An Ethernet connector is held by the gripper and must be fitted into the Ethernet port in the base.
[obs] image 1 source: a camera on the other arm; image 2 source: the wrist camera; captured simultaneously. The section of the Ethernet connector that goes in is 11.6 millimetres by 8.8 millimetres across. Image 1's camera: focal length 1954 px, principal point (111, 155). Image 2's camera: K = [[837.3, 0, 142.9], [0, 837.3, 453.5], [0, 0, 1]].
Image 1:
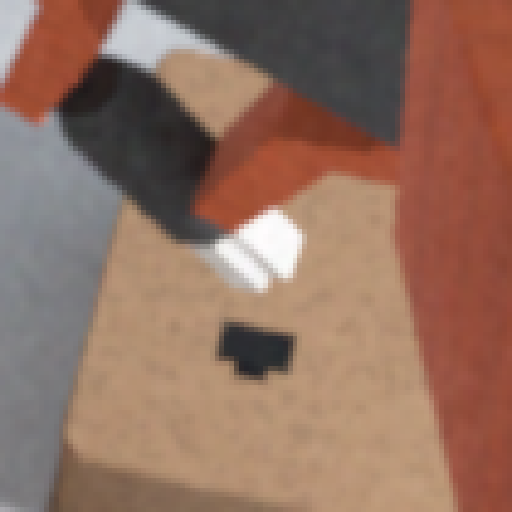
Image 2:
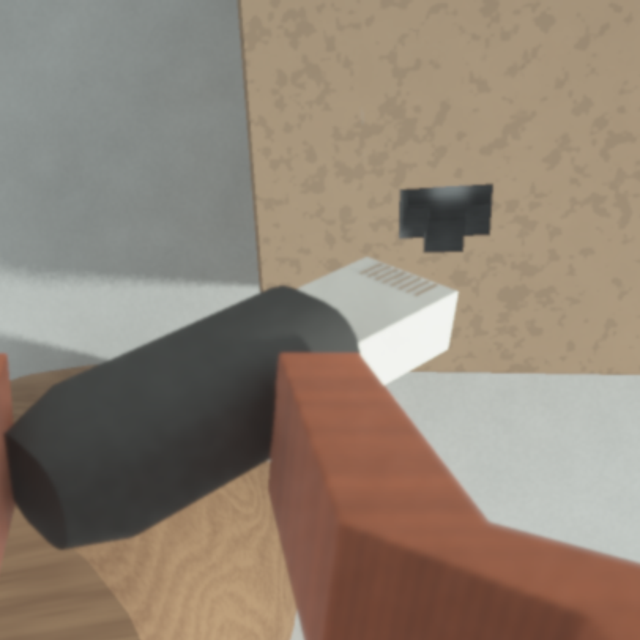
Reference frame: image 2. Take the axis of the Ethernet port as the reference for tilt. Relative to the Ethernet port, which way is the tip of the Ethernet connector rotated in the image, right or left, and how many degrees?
Right, 33 degrees

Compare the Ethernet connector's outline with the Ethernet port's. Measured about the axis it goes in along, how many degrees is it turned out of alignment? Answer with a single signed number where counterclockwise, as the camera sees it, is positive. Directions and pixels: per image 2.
-8 degrees

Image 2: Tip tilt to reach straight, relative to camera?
6° away from the camera.

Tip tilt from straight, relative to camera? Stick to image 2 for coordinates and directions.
6° toward the camera.

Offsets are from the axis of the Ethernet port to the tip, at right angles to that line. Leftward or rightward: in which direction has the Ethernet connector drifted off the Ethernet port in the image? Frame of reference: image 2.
Leftward

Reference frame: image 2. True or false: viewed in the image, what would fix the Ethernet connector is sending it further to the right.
True

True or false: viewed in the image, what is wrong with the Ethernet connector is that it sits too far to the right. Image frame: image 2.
False
